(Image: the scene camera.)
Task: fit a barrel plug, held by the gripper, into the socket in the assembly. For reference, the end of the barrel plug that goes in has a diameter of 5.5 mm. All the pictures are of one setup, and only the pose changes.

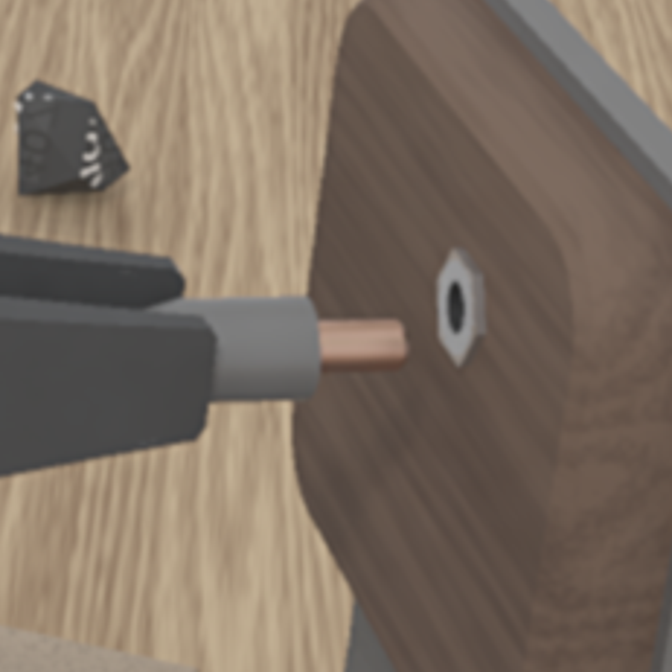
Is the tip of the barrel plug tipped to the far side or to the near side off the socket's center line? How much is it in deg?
0 degrees
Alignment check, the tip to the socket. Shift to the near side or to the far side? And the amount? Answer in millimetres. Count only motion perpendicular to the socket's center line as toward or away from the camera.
1.2 mm to the far side
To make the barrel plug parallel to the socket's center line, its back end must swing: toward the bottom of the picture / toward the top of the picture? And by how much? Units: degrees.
0 degrees
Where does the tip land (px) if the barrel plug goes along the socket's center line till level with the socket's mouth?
(461, 343)
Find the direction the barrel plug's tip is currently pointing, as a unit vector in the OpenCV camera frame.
[0.97, 0.00, 0.23]

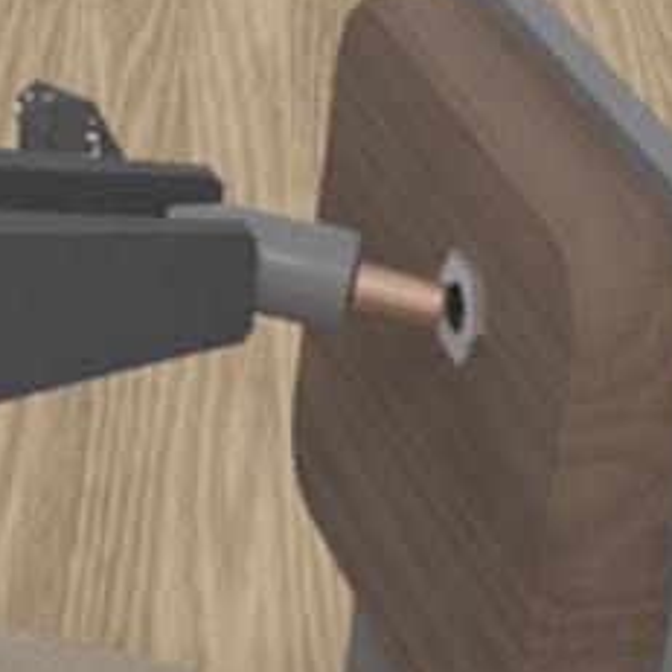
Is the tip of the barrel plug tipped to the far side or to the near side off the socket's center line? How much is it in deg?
14 degrees to the near side
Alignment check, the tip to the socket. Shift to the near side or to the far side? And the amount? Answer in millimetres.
0.1 mm to the far side
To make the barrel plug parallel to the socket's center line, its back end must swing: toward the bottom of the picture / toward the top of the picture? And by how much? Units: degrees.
14 degrees down
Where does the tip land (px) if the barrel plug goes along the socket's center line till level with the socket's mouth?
(456, 306)
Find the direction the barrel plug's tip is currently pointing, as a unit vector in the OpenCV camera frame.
[0.97, 0.23, -0.04]

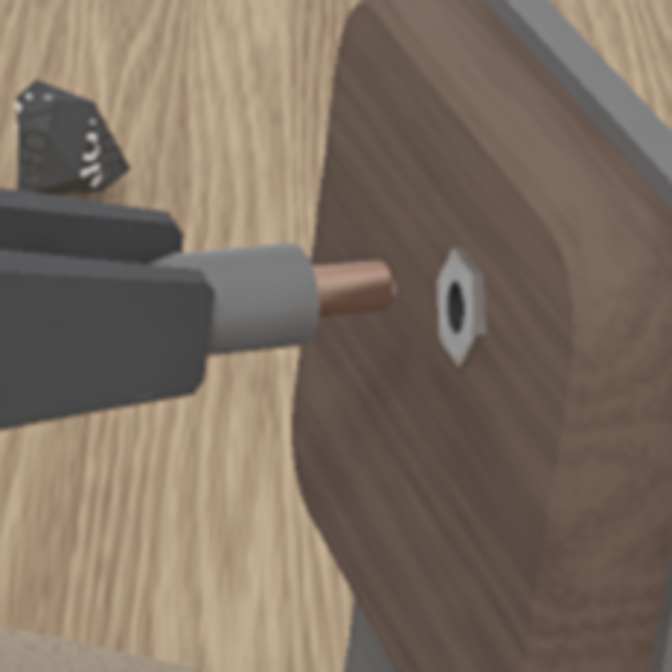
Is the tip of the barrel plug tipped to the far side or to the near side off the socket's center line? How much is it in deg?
8 degrees to the far side
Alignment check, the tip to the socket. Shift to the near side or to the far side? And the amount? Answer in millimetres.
1.6 mm to the near side
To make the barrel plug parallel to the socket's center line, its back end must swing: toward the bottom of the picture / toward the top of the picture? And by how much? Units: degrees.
4 degrees up
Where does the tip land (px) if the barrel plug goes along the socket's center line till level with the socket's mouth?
(450, 284)
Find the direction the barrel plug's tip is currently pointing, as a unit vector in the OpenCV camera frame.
[0.92, -0.06, 0.38]

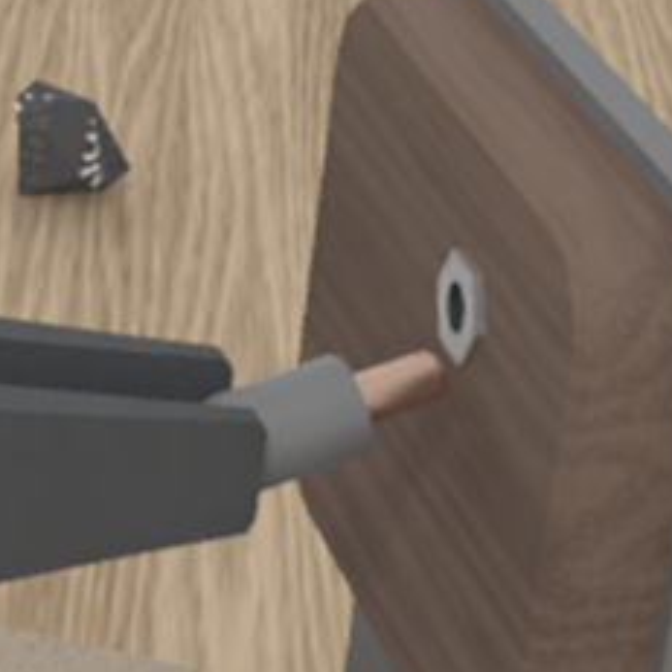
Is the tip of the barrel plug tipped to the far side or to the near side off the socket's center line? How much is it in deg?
4 degrees to the far side
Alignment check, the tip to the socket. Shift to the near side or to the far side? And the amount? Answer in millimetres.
2.3 mm to the far side
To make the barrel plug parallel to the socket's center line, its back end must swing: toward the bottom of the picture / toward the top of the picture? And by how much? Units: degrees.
17 degrees up
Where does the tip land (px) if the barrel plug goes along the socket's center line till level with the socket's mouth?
(465, 371)
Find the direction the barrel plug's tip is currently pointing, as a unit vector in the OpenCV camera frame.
[0.91, -0.27, 0.31]

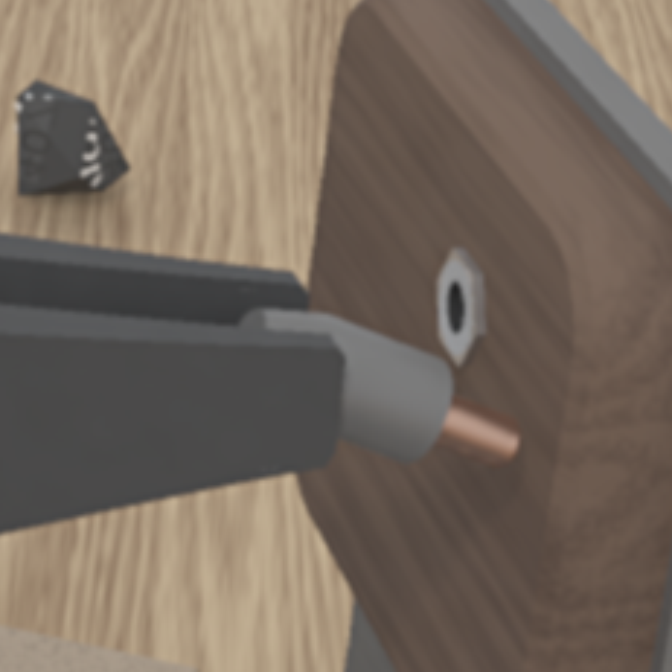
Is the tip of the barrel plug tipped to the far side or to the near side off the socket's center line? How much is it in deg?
11 degrees to the far side
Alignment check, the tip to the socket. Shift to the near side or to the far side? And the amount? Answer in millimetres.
20.1 mm to the far side
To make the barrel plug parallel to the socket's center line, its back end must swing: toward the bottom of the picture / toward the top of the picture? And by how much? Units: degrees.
20 degrees down
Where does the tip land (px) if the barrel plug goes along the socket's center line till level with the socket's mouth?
(529, 444)
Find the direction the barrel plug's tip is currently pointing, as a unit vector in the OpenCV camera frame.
[0.87, 0.36, 0.34]

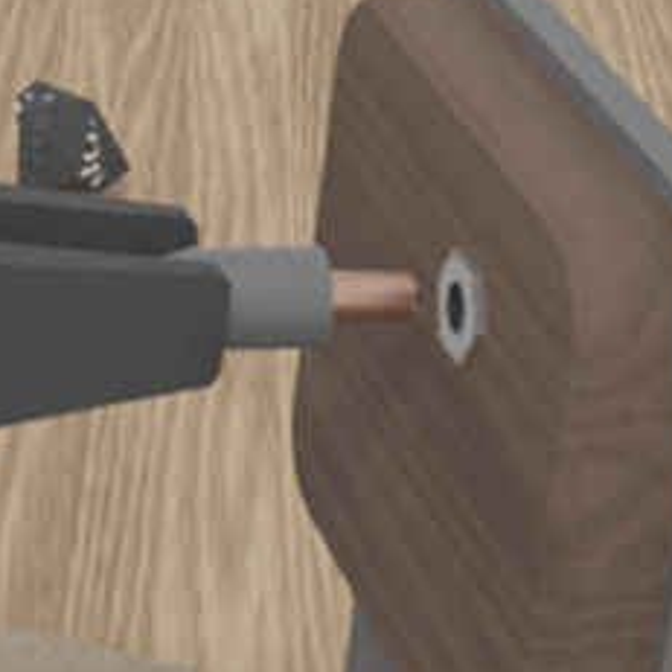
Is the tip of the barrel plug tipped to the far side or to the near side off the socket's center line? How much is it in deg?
0 degrees
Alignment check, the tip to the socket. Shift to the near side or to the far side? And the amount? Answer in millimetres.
2.0 mm to the near side
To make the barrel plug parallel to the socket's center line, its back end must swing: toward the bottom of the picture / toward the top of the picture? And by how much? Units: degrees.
0 degrees
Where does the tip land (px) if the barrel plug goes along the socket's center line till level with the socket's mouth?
(449, 294)
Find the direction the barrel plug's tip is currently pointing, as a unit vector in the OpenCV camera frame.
[0.97, 0.00, 0.23]
